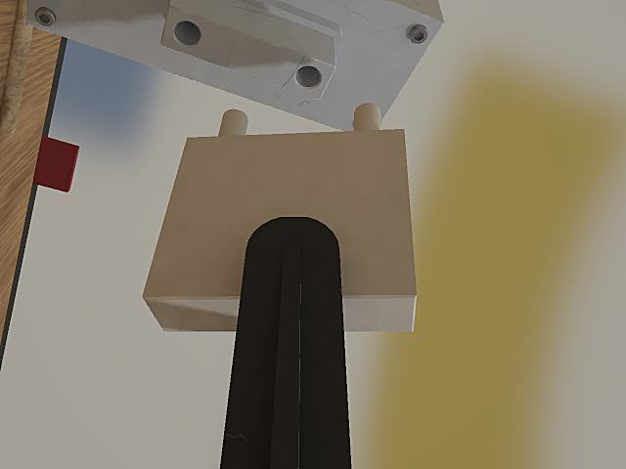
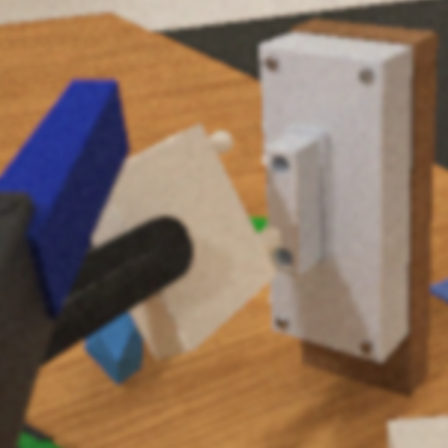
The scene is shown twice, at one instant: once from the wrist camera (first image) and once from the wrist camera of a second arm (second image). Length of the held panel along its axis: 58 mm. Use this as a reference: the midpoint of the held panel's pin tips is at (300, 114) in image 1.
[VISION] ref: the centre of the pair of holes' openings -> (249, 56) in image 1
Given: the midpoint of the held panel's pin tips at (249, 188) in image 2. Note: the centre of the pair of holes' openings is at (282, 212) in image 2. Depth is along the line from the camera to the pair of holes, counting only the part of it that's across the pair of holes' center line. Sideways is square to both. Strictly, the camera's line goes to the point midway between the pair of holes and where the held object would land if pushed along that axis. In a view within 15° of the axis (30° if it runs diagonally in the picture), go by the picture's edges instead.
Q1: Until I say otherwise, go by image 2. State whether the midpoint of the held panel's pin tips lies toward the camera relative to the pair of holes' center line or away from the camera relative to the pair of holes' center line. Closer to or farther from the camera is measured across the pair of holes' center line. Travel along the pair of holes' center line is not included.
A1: Toward
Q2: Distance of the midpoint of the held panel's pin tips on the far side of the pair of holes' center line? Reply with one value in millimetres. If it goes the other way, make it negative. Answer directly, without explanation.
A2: -9
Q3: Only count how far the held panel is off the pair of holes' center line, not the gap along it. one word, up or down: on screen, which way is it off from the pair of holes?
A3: up
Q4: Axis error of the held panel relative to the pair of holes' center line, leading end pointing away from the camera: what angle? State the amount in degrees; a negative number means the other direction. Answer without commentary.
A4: 2
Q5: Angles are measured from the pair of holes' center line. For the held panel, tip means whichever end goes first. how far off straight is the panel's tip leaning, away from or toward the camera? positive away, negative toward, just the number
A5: +2°
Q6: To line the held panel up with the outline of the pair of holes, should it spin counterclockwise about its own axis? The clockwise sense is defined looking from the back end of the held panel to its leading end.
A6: No
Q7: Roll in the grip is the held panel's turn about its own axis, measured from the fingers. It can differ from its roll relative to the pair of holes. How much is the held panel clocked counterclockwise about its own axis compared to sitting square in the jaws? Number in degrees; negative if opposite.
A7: 5
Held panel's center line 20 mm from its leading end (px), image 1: (295, 171)
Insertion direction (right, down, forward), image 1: [0.02, -0.76, 0.65]
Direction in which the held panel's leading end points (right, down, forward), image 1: [0.05, -0.78, 0.62]
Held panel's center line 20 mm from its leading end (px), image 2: (212, 213)
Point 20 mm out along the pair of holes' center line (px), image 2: (247, 235)
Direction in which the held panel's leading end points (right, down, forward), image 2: [0.41, -0.32, 0.86]
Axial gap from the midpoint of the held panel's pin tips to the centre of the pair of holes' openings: 17 mm
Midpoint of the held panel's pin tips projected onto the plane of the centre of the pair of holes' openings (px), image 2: (280, 170)
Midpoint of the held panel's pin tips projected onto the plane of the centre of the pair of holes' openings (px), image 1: (302, 75)
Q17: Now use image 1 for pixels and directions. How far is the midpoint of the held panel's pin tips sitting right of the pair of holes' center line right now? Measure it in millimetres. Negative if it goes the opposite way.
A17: 15
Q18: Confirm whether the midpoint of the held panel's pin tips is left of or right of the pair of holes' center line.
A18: Right
